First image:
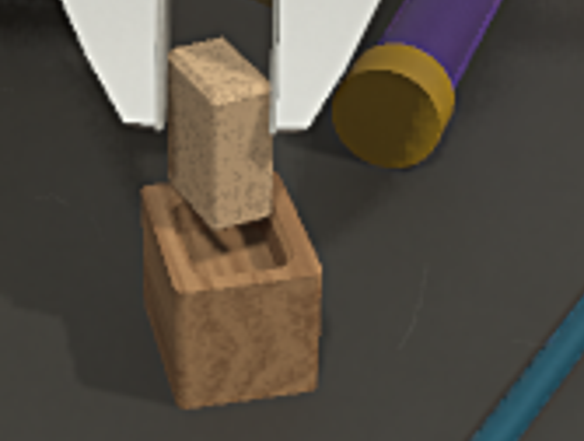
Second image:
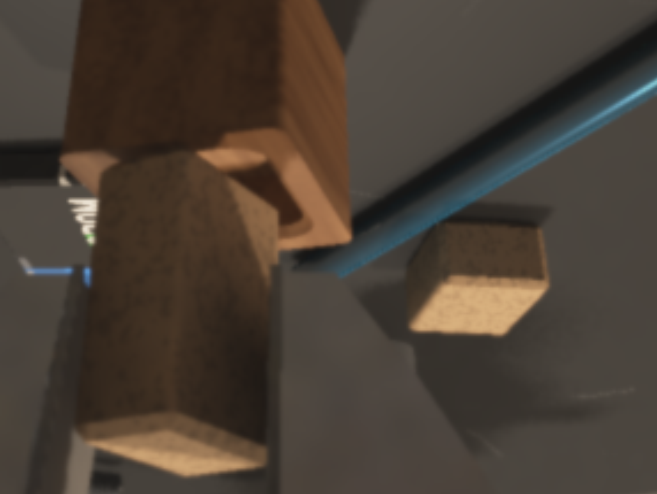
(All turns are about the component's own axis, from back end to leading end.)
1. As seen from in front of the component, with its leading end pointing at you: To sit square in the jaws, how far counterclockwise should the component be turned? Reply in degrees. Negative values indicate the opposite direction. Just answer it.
30
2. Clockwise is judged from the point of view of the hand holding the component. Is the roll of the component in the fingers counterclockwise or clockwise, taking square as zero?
counterclockwise
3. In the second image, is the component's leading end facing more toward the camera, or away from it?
away
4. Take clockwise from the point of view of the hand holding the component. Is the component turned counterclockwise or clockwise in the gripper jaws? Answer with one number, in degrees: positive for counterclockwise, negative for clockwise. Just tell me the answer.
30
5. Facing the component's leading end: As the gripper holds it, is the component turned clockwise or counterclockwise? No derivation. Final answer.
clockwise
